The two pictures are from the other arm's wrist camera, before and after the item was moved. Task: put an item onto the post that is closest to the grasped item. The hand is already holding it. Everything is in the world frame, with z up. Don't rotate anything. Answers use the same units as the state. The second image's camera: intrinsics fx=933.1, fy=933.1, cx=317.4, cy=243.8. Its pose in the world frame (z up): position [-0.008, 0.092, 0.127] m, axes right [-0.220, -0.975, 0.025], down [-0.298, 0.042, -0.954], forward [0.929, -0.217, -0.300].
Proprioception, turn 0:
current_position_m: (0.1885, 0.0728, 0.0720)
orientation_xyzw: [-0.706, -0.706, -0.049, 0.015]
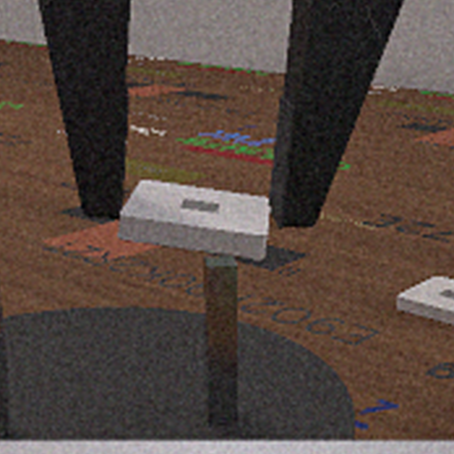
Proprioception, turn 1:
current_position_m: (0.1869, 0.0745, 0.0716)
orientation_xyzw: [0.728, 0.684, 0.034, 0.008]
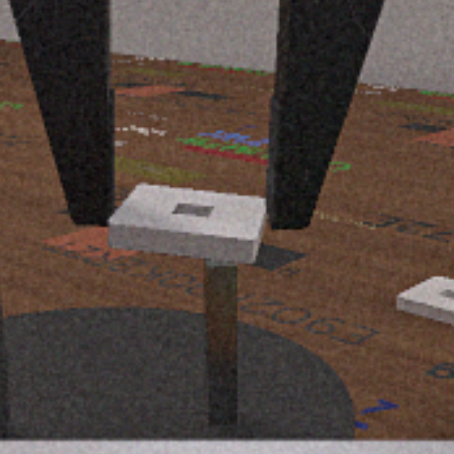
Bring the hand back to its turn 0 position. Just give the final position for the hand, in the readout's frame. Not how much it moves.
(0.1885, 0.0728, 0.0720)
